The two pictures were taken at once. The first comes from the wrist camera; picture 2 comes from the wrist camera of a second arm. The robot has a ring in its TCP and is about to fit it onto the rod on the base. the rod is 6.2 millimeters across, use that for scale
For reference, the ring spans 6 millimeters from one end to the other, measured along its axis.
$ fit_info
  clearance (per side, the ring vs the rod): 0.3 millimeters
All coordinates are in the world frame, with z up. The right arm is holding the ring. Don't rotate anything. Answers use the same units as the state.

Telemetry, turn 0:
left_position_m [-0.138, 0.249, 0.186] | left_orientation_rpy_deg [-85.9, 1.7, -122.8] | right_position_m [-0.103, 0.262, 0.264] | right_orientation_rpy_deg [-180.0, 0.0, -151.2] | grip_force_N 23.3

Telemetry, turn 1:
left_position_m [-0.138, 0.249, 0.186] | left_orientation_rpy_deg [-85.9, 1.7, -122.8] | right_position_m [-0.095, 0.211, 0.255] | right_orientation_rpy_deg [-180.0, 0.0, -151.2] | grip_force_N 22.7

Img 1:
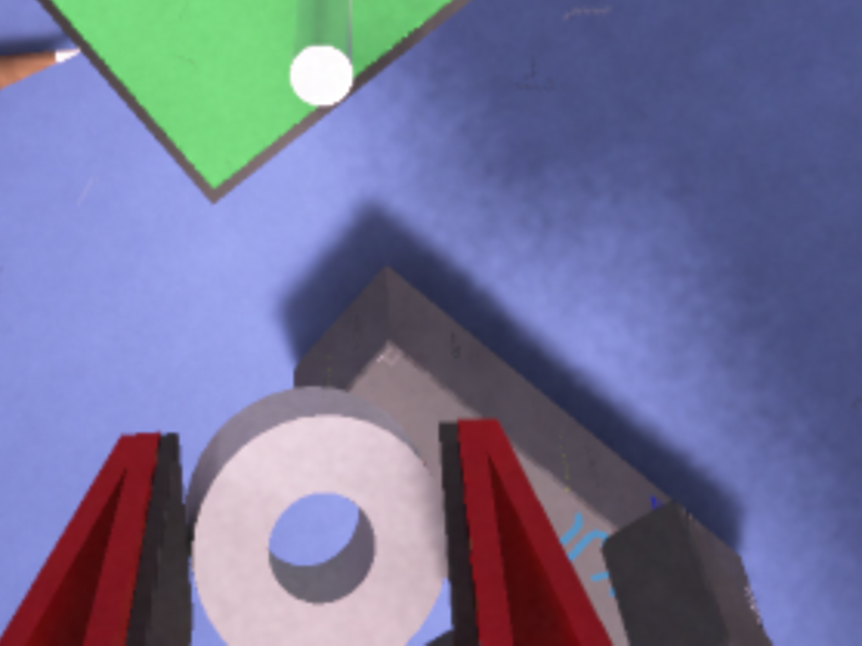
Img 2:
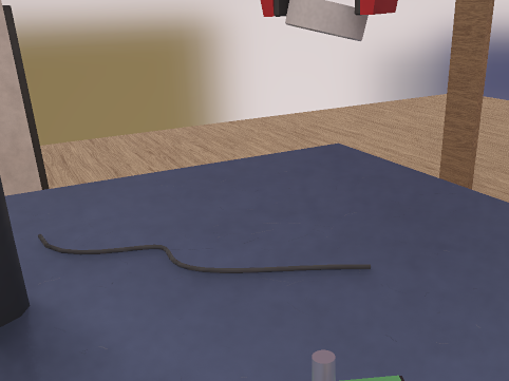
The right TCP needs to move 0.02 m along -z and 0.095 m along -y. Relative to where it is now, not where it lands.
[0.000, -0.095, -0.020]
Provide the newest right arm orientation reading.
[-180.0, 0.0, -151.2]
